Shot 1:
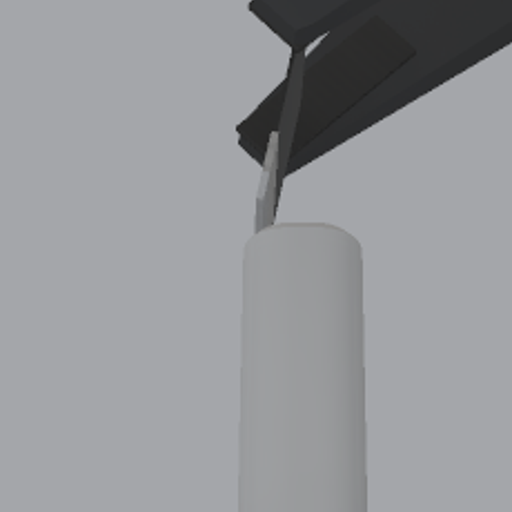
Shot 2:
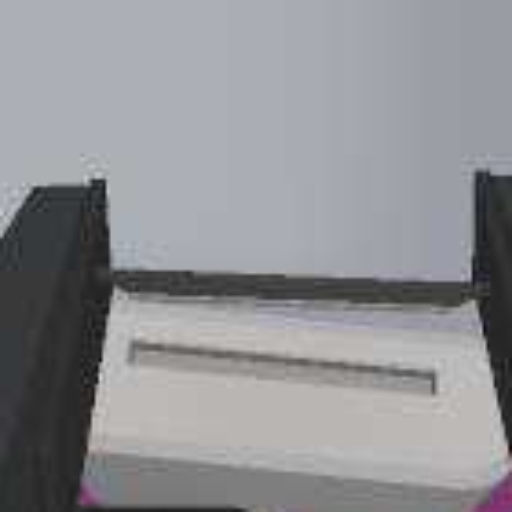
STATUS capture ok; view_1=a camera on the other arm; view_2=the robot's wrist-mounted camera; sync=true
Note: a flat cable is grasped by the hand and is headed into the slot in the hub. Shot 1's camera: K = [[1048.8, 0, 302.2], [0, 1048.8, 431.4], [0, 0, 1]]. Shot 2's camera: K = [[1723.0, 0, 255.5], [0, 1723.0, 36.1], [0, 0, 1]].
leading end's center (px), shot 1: (257, 250)
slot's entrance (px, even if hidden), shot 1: (287, 305)
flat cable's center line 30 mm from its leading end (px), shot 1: (298, 71)
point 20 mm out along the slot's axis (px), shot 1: (288, 176)
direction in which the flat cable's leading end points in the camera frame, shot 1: [-0.19, 0.93, -0.32]
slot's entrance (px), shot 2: (282, 367)
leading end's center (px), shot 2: (292, 302)
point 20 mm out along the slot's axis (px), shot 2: (284, 319)
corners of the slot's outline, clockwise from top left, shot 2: (131, 340), (436, 371), (434, 394), (128, 363)
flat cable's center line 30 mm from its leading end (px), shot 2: (292, 283)
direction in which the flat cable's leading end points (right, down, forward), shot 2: [0.02, 0.20, 0.98]
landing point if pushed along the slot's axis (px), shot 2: (291, 323)
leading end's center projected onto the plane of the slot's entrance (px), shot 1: (256, 306)
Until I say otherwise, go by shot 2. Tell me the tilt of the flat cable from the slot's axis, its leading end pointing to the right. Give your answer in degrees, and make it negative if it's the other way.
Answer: 1
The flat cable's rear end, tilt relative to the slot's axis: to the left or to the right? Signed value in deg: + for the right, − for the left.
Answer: -1
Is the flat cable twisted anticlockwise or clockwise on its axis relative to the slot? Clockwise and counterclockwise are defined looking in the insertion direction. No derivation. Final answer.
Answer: anticlockwise
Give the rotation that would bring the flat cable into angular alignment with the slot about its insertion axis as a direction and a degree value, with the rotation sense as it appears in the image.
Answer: clockwise 3 deg
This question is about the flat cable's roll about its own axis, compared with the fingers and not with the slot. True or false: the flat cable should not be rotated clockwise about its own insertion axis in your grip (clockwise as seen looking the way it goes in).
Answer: True
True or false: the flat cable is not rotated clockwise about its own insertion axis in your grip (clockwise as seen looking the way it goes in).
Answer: False
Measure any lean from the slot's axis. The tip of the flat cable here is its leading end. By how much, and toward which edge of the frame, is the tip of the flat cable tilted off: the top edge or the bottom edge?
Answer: 11° toward the top edge
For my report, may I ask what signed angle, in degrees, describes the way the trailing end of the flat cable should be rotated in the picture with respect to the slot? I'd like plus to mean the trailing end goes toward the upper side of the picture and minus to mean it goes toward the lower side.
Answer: +11°
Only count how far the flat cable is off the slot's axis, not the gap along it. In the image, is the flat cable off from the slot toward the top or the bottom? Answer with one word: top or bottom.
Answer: top
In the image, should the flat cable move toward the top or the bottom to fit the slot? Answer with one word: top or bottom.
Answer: bottom
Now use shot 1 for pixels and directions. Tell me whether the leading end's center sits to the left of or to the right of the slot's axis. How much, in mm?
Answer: left, 4.1 mm
